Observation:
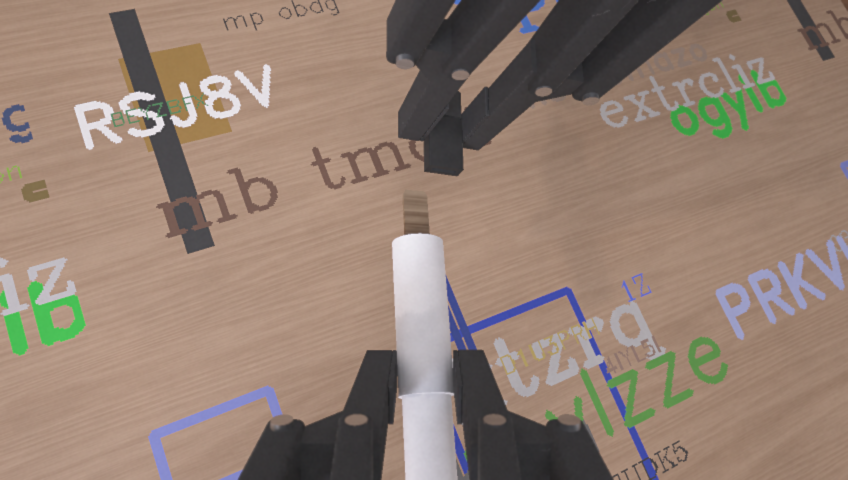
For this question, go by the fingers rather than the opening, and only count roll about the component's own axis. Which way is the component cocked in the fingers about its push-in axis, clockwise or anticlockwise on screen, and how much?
clockwise, 17.9°
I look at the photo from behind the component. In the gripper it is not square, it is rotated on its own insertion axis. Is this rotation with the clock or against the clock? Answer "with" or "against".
with
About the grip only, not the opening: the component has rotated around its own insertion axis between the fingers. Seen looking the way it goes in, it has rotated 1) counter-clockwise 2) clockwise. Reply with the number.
2
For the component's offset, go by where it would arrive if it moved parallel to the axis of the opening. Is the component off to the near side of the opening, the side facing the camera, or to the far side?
near
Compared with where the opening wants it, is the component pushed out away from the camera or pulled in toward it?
Pulled in
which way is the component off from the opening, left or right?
left
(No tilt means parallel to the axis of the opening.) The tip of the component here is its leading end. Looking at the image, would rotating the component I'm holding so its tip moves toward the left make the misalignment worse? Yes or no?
Yes
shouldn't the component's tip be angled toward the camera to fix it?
yes
